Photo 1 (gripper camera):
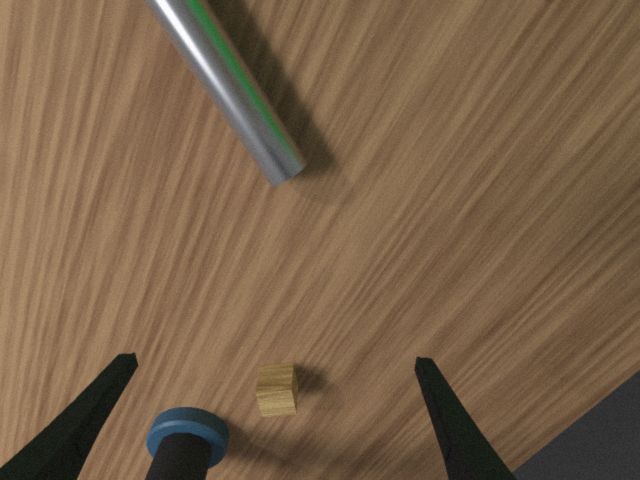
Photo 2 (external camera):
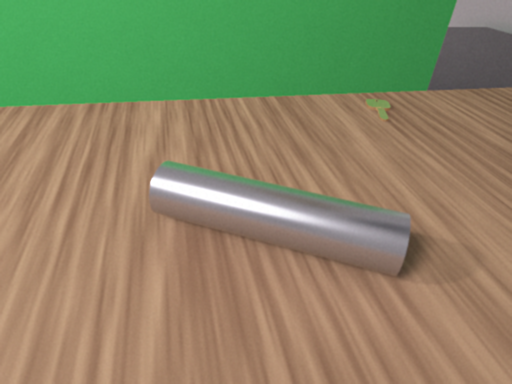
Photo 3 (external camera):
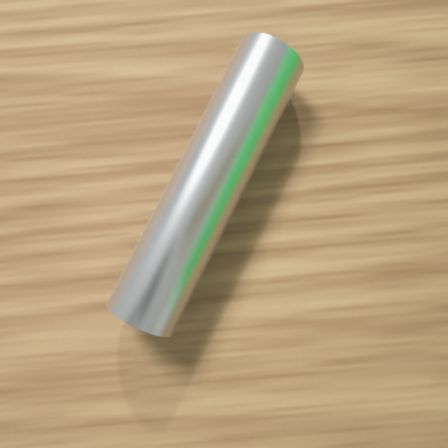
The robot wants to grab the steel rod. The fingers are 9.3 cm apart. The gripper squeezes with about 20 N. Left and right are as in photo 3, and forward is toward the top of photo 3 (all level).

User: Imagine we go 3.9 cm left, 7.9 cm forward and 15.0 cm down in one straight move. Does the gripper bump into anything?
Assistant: No
